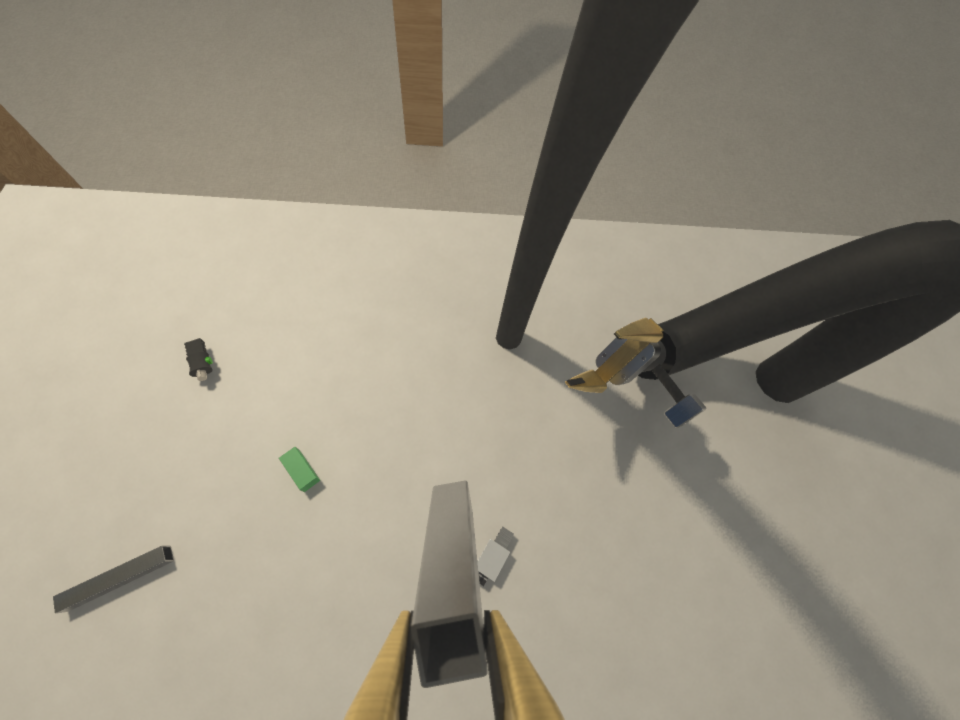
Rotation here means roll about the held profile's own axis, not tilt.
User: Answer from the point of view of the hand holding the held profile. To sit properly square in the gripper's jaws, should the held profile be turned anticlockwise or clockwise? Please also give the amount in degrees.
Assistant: clockwise, 12°
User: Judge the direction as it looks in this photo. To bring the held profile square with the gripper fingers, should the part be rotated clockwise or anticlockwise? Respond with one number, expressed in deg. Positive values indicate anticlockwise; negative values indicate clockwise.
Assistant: -12
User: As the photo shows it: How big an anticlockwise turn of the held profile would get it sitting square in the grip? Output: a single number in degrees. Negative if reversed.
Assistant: -12
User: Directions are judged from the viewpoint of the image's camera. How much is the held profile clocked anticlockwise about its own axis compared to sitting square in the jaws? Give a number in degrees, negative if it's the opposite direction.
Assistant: 12
